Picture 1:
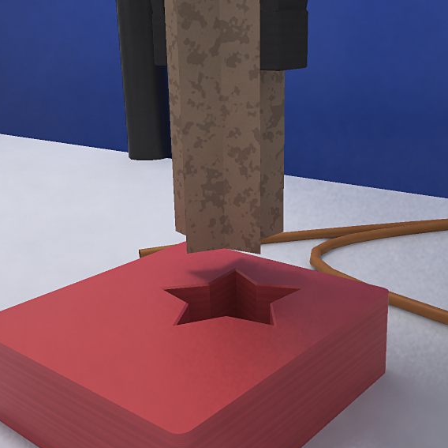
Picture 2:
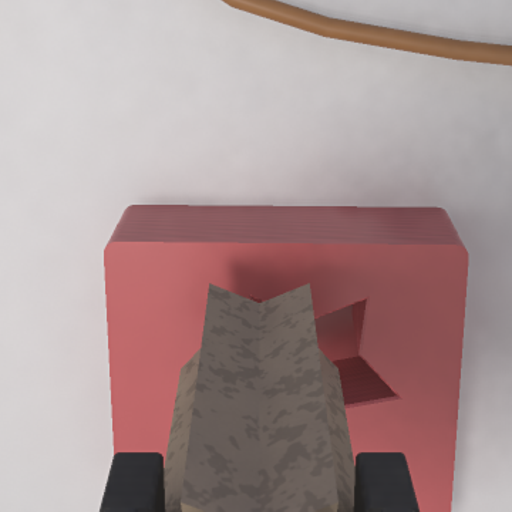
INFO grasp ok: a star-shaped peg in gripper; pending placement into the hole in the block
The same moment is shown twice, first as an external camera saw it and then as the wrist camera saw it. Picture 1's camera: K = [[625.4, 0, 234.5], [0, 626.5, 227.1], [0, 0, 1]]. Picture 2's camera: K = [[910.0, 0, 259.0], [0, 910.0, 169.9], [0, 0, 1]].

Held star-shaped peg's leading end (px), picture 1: [227, 237]
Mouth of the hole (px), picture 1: [230, 296]
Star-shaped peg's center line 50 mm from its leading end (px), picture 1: [224, 95]
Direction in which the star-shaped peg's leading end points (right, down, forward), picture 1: [0.02, 0.95, 0.32]
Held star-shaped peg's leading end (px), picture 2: [259, 345]
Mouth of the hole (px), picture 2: [308, 369]
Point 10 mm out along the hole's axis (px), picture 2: [309, 388]
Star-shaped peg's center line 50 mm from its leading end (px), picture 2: [259, 464]
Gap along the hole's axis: 15 mm
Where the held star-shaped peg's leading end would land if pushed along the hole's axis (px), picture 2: [260, 319]
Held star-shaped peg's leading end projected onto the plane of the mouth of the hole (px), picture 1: [229, 275]
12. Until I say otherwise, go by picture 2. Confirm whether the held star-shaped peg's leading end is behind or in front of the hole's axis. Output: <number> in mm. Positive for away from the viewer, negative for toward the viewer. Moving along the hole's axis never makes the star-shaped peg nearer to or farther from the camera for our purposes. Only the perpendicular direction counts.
-15
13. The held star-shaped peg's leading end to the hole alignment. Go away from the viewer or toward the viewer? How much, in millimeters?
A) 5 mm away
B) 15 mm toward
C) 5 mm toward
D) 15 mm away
D
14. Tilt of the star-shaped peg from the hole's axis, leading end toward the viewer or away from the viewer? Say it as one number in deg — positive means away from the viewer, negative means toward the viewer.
0
